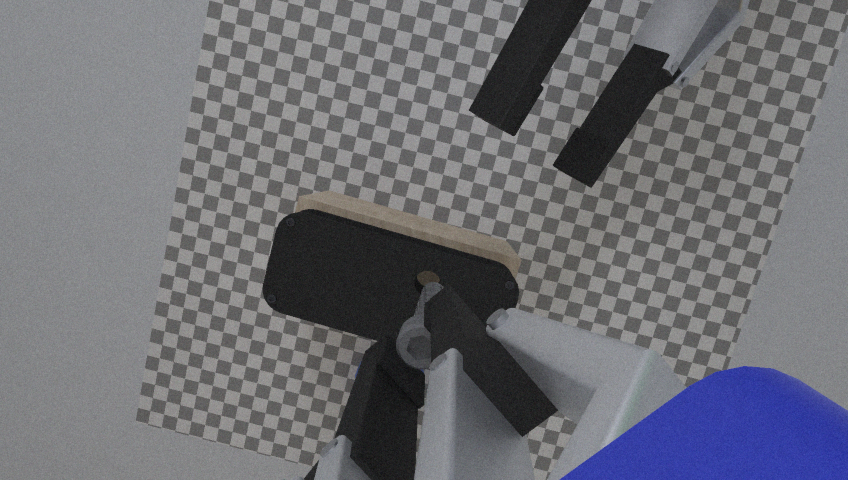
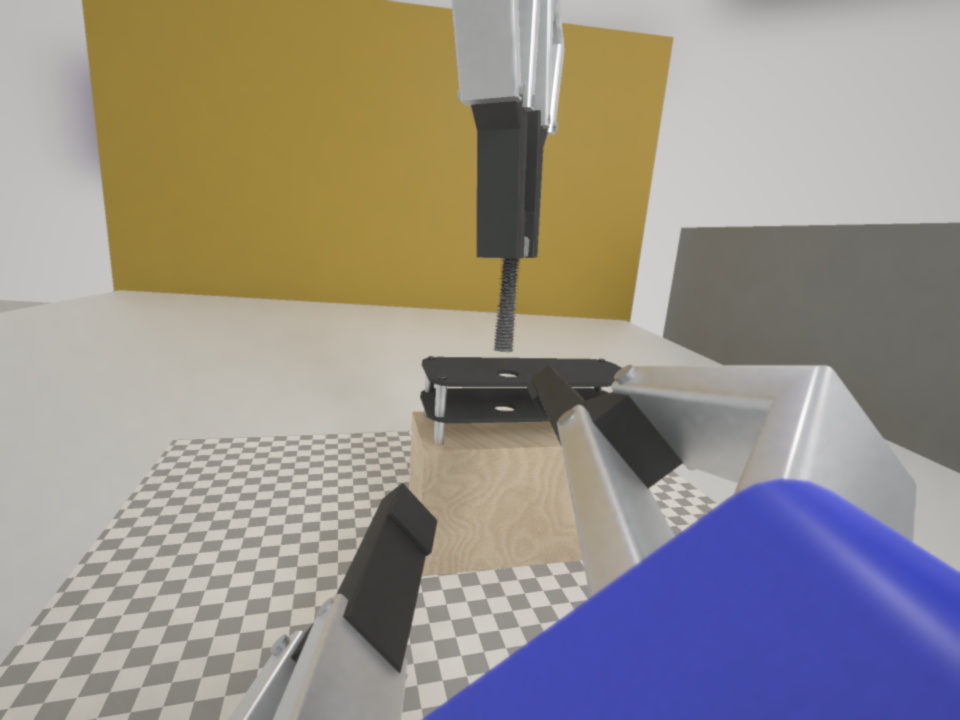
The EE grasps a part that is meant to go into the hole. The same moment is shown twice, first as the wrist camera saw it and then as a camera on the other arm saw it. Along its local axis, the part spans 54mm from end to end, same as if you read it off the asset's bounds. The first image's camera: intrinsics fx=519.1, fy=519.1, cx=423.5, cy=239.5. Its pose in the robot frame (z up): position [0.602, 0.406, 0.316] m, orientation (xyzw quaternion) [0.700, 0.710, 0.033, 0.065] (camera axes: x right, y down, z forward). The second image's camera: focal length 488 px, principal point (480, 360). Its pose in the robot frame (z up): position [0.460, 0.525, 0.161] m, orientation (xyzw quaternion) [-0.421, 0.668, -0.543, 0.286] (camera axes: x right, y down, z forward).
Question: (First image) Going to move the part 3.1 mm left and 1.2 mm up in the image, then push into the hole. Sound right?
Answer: No. Swing the part's tail end 3° right and 5° up in the image, pivoting on its leading end. Then make that move, and guide it straight in.
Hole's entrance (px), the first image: (427, 284)
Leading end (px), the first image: (433, 292)
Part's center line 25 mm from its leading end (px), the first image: (428, 314)
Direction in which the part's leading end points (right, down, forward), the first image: [0.10, -0.22, 0.97]
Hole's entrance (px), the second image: (507, 373)
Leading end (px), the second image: (503, 350)
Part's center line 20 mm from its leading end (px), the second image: (506, 309)
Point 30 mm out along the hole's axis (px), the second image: (513, 312)
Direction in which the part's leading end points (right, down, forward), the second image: [-0.08, 0.99, 0.15]
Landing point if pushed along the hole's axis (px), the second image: (501, 373)
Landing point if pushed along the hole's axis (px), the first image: (434, 286)
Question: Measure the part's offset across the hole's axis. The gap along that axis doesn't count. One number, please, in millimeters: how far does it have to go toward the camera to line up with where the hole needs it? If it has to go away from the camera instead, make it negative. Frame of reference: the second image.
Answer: -0.7 mm
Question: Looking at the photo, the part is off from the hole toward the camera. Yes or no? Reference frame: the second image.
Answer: Yes
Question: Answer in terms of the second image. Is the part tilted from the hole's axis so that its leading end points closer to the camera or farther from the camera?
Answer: Closer
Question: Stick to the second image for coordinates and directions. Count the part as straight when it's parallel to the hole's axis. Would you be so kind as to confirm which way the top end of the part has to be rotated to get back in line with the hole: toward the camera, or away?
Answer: Toward
